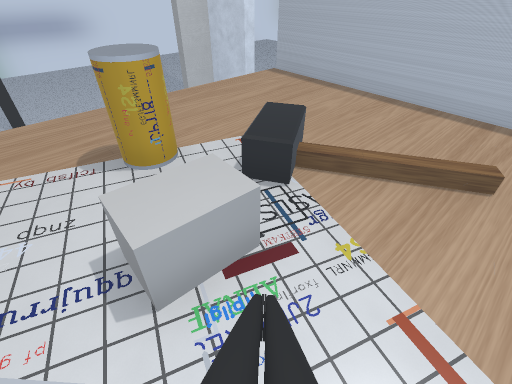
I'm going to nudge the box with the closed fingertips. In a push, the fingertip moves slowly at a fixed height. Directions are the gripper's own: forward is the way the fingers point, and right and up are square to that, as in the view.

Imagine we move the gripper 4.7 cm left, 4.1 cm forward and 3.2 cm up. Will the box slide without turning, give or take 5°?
Yes.
